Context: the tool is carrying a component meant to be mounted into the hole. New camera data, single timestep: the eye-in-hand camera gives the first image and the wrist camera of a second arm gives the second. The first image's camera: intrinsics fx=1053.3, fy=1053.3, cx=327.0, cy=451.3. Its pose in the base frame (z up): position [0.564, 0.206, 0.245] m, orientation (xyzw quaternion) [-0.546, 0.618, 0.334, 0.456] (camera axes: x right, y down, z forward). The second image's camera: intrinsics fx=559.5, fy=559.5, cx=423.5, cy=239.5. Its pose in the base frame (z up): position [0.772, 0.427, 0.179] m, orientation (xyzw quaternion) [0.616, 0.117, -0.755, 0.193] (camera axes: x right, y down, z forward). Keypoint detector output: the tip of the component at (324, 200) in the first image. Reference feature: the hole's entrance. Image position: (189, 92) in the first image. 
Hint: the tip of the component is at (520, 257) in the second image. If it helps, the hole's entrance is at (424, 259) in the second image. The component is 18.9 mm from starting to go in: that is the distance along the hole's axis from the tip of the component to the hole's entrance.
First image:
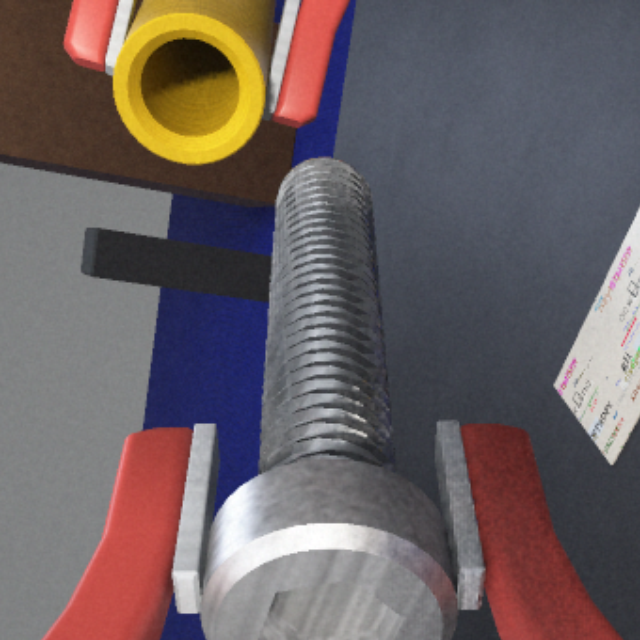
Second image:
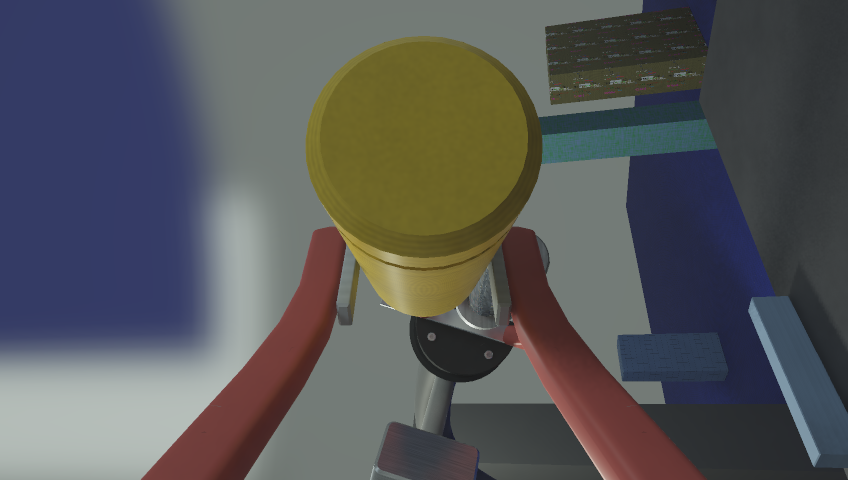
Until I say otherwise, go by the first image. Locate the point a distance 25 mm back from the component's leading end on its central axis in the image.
(324, 273)
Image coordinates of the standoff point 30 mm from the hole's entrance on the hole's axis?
(170, 162)
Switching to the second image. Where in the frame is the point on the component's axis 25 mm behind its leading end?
(506, 273)
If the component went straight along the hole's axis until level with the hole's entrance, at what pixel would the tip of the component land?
(534, 241)
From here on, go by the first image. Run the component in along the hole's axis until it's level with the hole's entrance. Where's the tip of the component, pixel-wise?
(323, 155)
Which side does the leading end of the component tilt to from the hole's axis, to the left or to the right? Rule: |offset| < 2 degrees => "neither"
neither
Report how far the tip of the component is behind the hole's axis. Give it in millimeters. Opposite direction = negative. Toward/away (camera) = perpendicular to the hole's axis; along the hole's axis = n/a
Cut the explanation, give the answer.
7.6
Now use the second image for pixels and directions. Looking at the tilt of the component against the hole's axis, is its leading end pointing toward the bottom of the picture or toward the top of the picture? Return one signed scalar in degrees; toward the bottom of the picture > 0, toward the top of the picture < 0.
0.0
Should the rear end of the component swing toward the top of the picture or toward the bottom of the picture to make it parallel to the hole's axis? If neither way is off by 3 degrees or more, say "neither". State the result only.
neither
